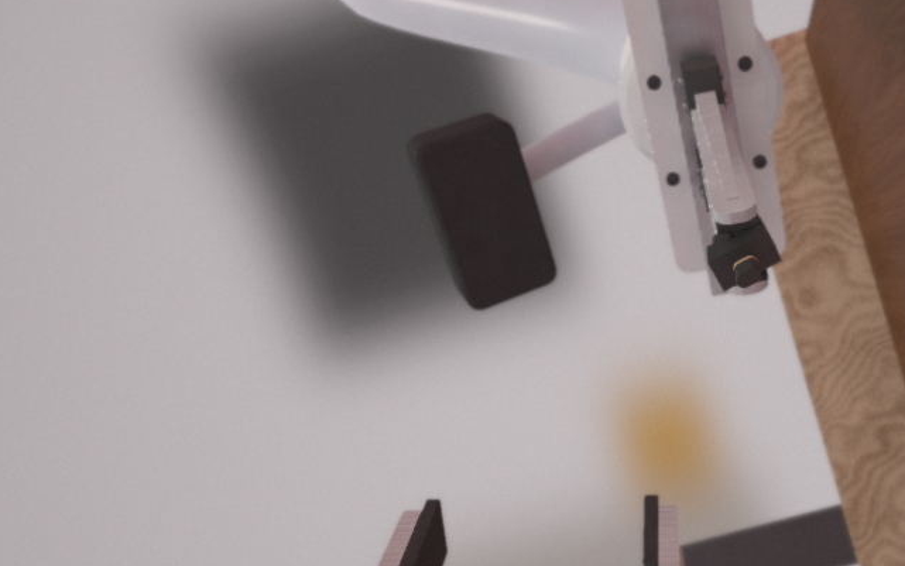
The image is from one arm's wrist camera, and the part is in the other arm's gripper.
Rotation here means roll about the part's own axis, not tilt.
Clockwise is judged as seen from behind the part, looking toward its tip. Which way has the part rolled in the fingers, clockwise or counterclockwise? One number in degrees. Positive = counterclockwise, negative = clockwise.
-19

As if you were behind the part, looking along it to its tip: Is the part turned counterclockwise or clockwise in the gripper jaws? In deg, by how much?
Clockwise, 19°

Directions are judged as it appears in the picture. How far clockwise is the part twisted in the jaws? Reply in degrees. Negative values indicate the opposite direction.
-19
